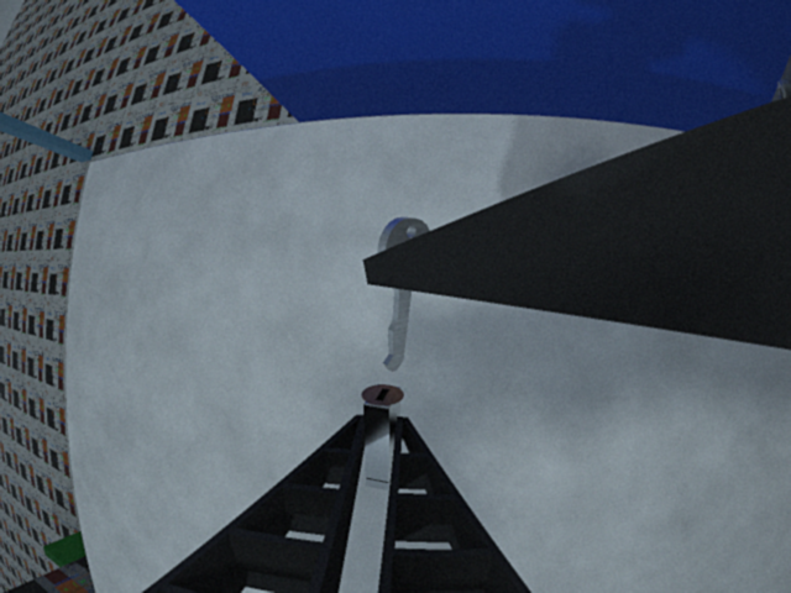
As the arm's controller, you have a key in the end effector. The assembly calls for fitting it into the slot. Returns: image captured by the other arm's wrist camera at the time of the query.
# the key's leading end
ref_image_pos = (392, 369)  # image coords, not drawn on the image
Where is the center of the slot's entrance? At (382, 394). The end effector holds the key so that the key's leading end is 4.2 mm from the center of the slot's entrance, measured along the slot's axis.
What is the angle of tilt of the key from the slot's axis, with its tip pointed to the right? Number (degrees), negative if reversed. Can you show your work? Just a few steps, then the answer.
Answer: Tip at (392, 369)
50 mm back along its center line: (408, 222)
If it were straight, that would be at (393, 221)
The difference has a component of 15.3 px to the right
At about 3.23 px/mm, that's 15.3 / 3.23 = 4.7 mm
Its back end leans asin(4.7 / 50) = 5° that way, so its tip points to the left
Final answer: -5
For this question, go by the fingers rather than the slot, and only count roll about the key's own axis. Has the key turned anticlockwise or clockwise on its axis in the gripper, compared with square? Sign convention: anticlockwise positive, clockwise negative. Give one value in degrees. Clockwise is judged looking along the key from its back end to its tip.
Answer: 0
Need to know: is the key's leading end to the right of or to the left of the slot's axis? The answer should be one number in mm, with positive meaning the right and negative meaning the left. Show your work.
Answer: Tip at (392, 369), slot at (382, 394)
Gap along the axis ≈ 4.2 mm
Pushed straight in, it lands at (392, 380)
Its miss has a component of 9.4 px to the right
Scale that way ≈ 2.99 px/mm
Offset = 9.4 / 2.99 = 3.1 mm
Final answer: 3.1
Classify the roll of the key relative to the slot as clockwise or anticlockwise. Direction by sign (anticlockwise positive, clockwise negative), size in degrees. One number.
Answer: -29
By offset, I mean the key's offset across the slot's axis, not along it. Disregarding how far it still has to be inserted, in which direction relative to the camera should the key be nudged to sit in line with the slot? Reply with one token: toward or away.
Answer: toward
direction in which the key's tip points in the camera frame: [-0.10, 0.96, 0.24]
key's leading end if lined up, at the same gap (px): (382, 383)
